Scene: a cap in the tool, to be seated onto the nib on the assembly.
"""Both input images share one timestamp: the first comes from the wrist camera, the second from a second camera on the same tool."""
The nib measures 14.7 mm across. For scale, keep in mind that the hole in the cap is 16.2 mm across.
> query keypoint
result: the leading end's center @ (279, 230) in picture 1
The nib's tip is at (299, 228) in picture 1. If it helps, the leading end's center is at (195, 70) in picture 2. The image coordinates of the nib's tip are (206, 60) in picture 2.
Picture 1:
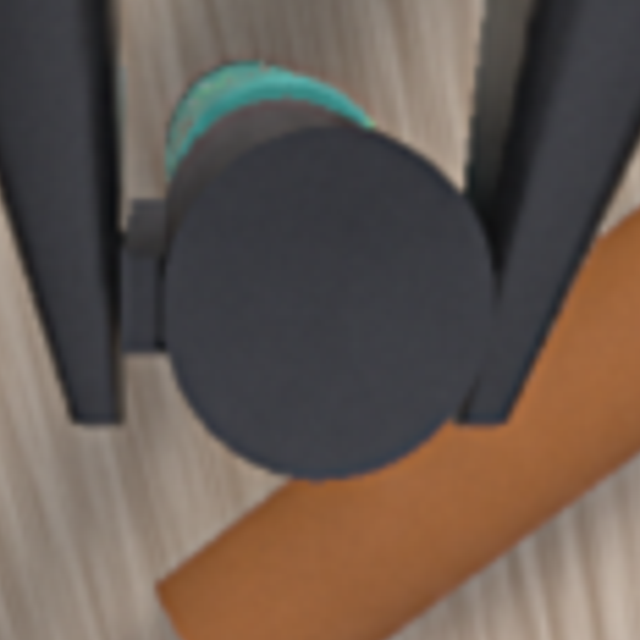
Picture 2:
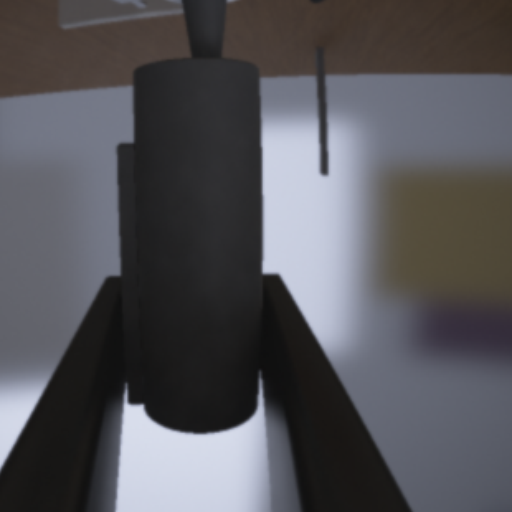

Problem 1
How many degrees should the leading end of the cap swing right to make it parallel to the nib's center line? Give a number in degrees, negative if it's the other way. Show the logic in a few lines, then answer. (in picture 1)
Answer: Leading end at (279, 230)
50 mm back along its center line: (323, 303)
If it were straight, that would be at (323, 303)
The difference has a component of 0.0 px right
At about 17.24 px/mm, that's 0.0 / 17.24 = 0.0 mm
Its back end leans asin(0.0 / 50) = 0° that way
Answer: 0

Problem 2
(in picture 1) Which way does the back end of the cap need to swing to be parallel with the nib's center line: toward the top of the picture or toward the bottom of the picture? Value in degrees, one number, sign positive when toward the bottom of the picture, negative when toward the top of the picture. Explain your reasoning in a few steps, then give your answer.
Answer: Leading end at (279, 230)
50 mm back along its center line: (323, 303)
If it were straight, that would be at (323, 303)
The difference has a component of 0.0 px toward the bottom of the picture
At about 18.47 px/mm, that's 0.0 / 18.47 = 0.0 mm
Its back end leans asin(0.0 / 50) = 0° that way
Answer: 0

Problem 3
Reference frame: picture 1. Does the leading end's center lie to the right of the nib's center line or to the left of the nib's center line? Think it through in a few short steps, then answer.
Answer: Leading end at (279, 230), nib at (299, 228)
Gap along the axis ≈ 1.4 mm
Pushed straight on, it lands at (278, 228)
Its miss has a component of 20.9 px left
Scale that way ≈ 12.51 px/mm
Offset = 20.9 / 12.51 = 1.7 mm
Answer: left
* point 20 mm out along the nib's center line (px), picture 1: (316, 252)
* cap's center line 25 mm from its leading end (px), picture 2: (199, 237)
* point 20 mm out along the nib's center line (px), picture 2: (210, 194)
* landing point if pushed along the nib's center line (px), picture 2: (195, 60)
